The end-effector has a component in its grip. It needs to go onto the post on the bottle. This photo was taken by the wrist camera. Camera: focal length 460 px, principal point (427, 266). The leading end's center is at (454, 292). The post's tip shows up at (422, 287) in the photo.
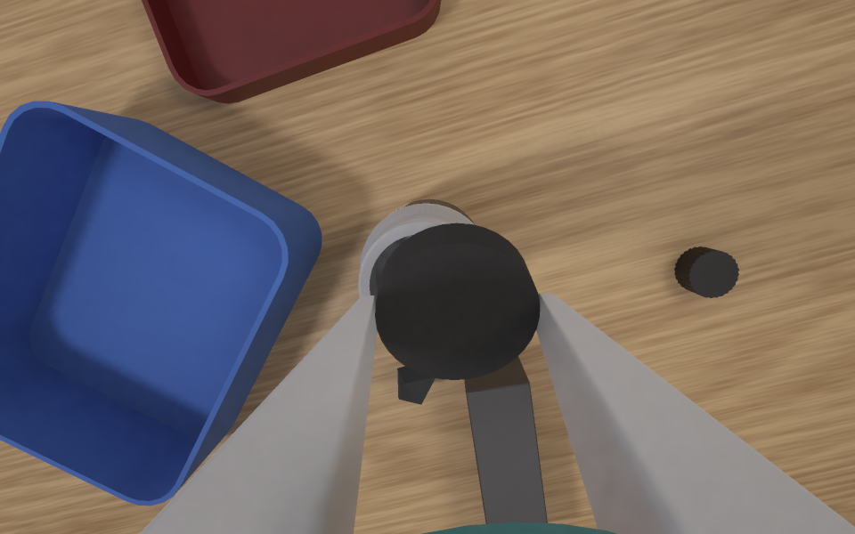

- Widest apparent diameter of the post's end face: 124 px
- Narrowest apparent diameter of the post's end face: 120 px
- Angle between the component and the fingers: 0°
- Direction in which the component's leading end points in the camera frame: [-0.01, -0.48, 0.88]
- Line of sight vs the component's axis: 32°
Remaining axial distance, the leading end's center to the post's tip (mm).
Unclear when looking along the axis: about 0 to 14 mm. A look from the side would help.
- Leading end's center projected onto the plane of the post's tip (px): (453, 285)
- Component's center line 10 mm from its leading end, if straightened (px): (455, 300)
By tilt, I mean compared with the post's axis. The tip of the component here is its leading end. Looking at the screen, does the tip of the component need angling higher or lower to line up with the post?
Lower
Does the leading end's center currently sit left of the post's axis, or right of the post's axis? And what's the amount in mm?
Right, 10.8 mm
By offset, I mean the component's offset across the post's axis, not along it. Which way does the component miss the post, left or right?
right
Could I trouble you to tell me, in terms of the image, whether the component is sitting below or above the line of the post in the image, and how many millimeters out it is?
Above, 0.7 mm
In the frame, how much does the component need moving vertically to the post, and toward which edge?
0.7 mm, toward the bottom edge
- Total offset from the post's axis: 10.8 mm
